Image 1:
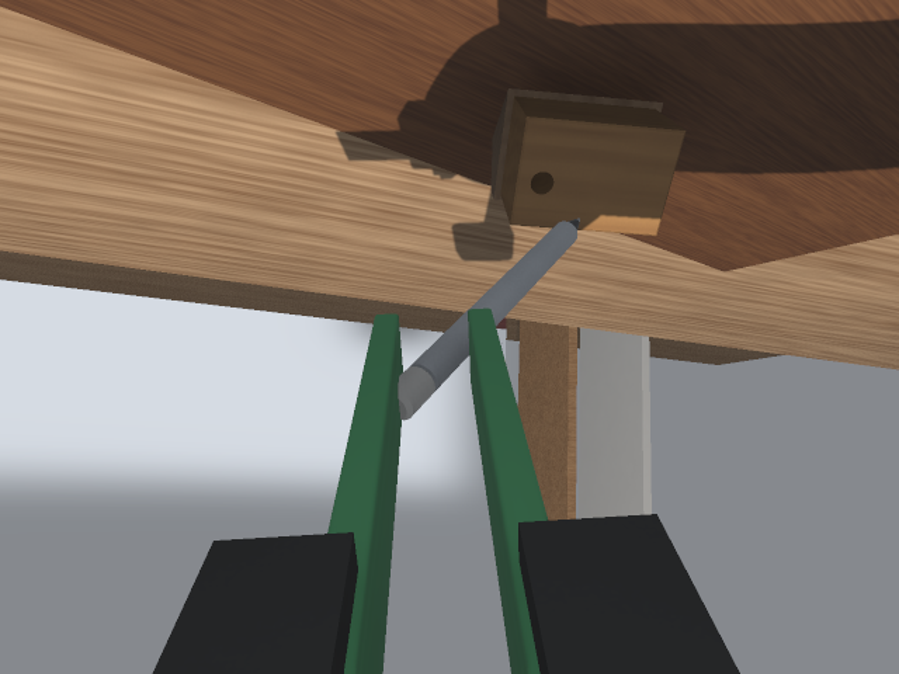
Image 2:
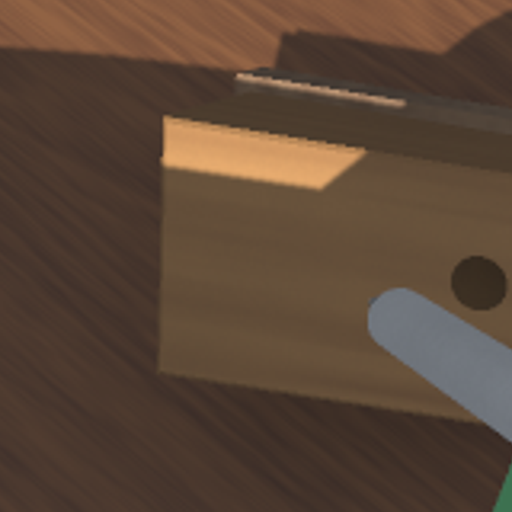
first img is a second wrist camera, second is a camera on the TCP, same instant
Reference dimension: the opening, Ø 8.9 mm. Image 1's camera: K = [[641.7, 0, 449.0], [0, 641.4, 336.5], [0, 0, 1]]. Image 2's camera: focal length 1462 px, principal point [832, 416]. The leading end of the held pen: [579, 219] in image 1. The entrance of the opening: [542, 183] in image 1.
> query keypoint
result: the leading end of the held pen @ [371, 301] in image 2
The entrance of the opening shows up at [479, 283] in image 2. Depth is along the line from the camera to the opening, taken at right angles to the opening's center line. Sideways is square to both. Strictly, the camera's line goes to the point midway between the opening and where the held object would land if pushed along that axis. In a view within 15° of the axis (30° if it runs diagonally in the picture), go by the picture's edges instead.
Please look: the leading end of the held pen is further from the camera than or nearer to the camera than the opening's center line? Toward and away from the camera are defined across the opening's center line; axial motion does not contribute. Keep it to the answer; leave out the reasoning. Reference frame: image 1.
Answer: further
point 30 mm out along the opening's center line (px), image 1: [556, 211]
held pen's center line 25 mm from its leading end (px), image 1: [551, 247]
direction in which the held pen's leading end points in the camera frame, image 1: [0.50, -0.49, 0.71]
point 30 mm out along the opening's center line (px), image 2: [431, 333]
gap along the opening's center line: 28.4 mm
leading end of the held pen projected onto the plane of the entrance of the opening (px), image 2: [424, 257]
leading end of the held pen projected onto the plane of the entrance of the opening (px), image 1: [563, 192]
